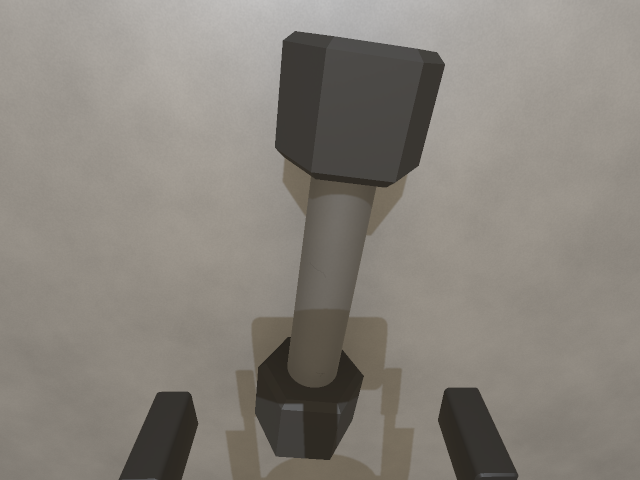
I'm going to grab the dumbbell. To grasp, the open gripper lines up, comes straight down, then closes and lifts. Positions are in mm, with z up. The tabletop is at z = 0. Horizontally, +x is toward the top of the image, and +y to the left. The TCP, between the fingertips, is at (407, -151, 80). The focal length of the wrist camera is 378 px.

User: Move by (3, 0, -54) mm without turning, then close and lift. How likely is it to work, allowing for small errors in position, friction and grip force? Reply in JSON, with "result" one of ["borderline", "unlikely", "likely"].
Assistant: {"result": "borderline"}
